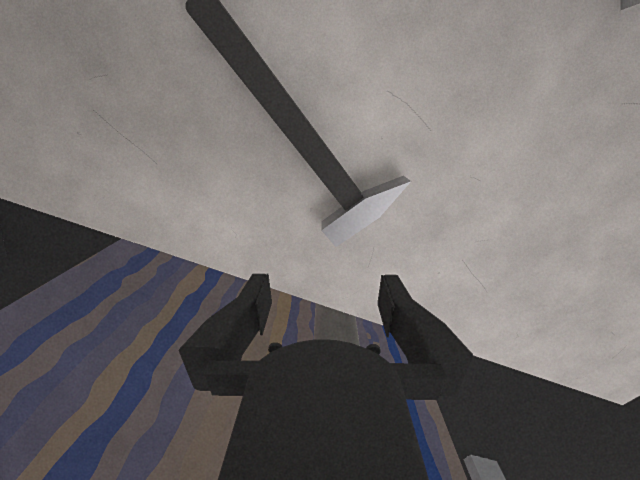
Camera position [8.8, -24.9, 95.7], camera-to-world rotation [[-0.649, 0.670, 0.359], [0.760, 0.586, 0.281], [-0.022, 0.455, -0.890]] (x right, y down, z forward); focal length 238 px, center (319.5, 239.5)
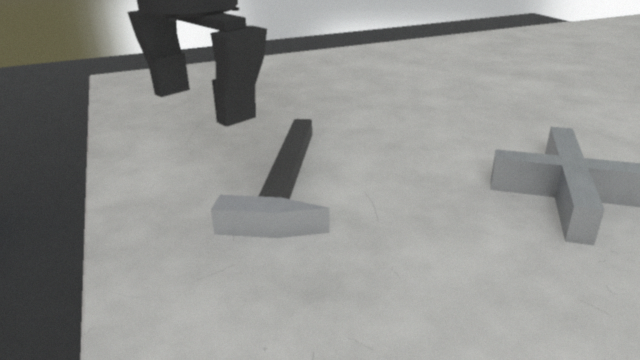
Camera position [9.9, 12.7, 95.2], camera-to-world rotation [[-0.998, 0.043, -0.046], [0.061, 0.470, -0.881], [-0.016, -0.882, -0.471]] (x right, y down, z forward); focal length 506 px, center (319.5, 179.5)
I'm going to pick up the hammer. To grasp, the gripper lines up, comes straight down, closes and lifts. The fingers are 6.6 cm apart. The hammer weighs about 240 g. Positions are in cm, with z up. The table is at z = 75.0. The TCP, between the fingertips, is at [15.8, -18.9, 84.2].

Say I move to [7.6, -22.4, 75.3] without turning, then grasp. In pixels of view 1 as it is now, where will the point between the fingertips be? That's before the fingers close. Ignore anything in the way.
[359, 129]

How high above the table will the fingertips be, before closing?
0.3 cm

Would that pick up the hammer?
No

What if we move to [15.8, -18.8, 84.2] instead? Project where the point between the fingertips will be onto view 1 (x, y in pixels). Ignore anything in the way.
[325, 289]

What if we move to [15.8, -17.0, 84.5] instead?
[347, 308]

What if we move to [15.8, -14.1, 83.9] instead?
[377, 323]

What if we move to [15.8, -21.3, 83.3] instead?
[293, 258]
